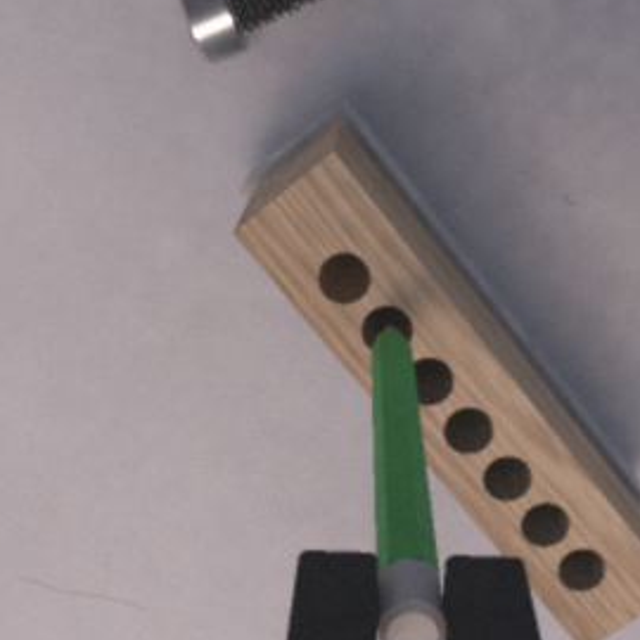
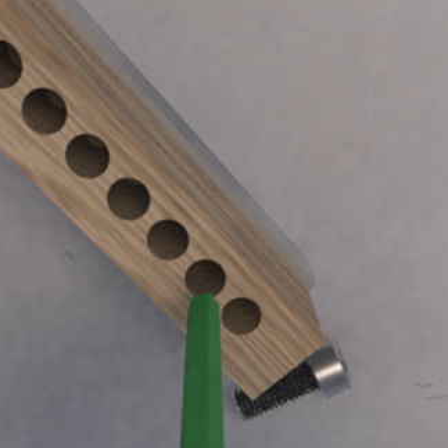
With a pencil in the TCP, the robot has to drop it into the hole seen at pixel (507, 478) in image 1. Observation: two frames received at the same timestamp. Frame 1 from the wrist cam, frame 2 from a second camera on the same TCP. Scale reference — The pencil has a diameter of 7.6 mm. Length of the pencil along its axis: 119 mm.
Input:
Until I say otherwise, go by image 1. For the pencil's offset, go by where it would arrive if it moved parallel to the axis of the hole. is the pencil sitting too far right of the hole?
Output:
no
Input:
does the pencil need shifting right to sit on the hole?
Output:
yes
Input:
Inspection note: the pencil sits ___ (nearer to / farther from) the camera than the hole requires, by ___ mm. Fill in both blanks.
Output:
Nearer to, 37 mm
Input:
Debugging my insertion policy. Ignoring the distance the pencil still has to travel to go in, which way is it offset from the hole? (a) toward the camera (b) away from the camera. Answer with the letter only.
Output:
a
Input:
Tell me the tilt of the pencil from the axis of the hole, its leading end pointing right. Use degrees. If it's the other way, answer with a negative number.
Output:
-1
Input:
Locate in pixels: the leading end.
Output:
(389, 326)
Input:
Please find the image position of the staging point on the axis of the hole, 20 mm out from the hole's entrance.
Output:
(517, 519)
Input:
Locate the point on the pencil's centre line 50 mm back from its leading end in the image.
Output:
(396, 414)
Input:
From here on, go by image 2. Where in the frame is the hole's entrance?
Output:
(87, 156)
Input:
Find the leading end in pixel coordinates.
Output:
(203, 285)
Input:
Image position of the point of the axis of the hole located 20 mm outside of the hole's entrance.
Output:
(76, 176)
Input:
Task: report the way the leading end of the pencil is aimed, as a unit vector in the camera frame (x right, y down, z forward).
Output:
[0.00, -0.46, 0.89]
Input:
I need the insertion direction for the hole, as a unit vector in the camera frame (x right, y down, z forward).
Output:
[-0.01, -0.46, 0.89]
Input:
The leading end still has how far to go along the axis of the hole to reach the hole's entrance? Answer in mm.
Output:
1 mm
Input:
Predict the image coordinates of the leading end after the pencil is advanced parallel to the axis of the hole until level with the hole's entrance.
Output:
(203, 284)
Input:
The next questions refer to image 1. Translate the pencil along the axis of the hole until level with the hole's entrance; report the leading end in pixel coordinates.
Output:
(389, 324)
